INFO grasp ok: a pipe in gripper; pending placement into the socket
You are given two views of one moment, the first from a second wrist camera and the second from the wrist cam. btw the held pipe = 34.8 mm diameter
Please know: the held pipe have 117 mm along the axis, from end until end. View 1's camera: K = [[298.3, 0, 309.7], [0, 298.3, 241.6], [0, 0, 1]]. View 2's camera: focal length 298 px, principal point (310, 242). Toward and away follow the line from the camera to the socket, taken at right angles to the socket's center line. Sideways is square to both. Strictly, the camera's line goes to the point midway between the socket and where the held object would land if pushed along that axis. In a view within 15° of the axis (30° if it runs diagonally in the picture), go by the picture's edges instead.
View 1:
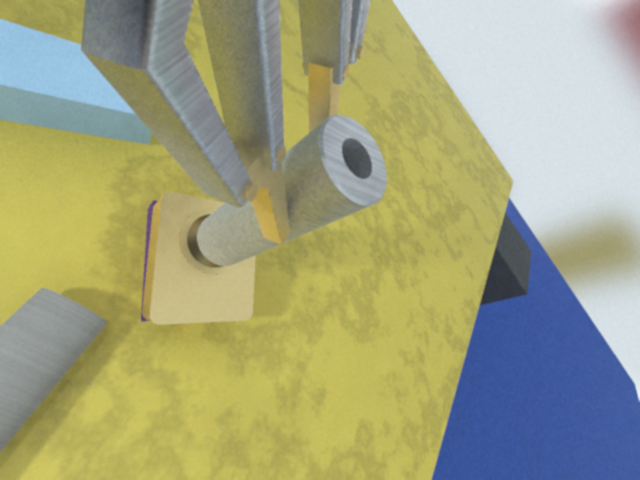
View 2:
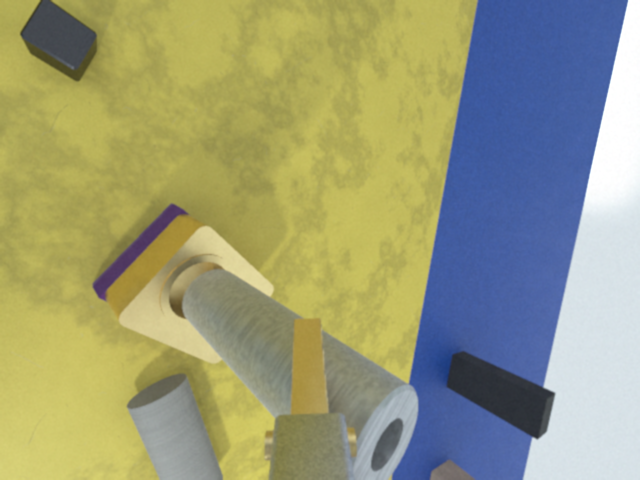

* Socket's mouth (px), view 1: (215, 240)
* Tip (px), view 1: (224, 239)
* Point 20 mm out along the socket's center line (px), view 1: (226, 236)
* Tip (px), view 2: (213, 298)
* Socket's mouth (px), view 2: (201, 291)
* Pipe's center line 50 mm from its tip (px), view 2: (261, 338)
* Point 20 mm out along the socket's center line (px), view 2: (218, 306)
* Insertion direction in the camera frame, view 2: [-0.70, -0.31, 0.64]
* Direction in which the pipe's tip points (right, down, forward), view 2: [-0.66, -0.22, 0.72]
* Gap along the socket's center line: 12 mm
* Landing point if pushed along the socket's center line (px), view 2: (203, 289)
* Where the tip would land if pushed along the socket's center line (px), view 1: (217, 241)
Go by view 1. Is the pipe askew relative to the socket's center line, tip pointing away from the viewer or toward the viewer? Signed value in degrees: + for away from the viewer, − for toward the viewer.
-4
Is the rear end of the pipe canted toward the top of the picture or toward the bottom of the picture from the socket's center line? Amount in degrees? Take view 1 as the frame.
Up, 6 degrees
